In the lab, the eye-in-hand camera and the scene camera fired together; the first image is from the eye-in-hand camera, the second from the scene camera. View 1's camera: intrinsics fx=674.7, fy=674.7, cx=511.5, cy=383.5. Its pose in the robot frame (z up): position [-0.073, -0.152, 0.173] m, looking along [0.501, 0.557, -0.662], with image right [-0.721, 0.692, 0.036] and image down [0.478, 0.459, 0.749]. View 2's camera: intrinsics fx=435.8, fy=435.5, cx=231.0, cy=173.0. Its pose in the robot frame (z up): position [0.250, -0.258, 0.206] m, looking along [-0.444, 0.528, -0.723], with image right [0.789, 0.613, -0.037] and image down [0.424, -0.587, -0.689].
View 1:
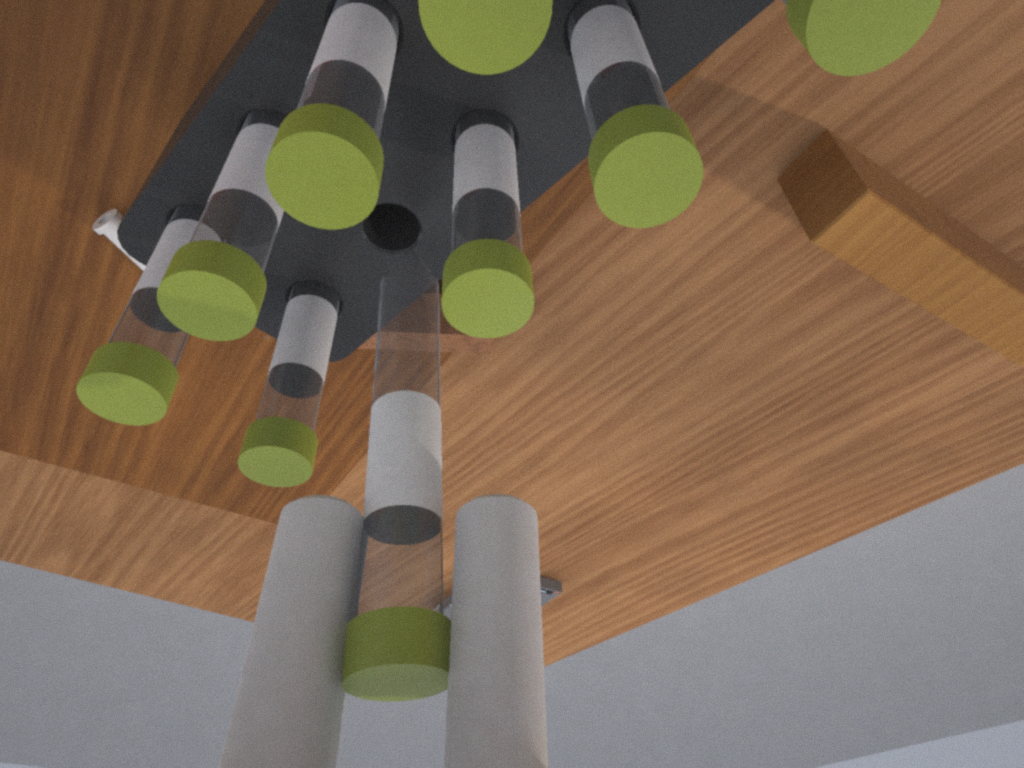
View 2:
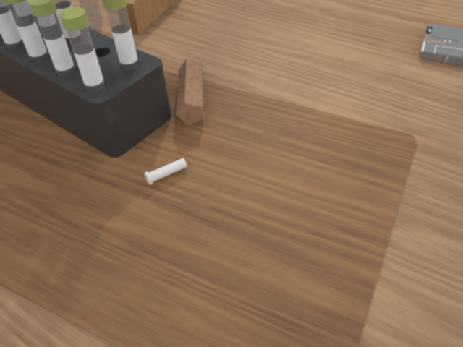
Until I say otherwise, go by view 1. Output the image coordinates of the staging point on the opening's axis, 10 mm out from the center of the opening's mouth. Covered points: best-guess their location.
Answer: (387, 257)
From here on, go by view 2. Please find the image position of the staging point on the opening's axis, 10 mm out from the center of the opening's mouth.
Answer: (97, 38)
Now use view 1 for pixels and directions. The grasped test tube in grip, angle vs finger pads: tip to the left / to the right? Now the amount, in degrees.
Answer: left, 4 deg
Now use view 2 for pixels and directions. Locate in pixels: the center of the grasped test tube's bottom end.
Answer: (98, 36)
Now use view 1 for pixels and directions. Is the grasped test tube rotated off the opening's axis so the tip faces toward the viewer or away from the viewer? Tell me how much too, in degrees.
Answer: away, 1 deg
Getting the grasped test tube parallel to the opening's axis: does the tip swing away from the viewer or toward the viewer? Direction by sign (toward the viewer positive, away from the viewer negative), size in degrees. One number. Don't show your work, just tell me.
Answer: 1
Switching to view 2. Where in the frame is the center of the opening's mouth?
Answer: (100, 51)
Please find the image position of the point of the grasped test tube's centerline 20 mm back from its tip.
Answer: (90, 8)
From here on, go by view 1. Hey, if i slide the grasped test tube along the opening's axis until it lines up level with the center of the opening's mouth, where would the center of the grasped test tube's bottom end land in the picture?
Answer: (413, 229)
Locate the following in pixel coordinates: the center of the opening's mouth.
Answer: (391, 229)
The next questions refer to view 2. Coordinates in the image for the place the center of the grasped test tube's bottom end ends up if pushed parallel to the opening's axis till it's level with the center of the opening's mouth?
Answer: (101, 48)
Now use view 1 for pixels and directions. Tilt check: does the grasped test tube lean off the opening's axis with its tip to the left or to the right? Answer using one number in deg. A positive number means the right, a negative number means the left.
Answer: -2
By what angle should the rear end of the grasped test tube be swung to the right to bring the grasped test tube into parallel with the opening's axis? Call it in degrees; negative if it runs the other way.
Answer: -2
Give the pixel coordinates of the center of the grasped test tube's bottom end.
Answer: (410, 255)
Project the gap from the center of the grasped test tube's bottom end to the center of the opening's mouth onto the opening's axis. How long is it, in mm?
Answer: 9 mm
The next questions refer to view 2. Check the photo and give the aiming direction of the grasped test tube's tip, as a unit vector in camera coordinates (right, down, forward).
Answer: [0.04, 0.72, 0.69]
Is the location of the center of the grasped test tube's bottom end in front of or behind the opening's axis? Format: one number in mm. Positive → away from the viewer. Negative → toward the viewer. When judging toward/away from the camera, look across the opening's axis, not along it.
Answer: 5
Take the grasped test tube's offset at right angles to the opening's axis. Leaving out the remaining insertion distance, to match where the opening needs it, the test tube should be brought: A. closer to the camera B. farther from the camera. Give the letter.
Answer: A
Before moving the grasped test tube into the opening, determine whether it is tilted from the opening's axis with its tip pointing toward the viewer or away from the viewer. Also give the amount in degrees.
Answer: toward, 3 deg
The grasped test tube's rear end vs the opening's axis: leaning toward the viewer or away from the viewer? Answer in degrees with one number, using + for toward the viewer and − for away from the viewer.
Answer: -3
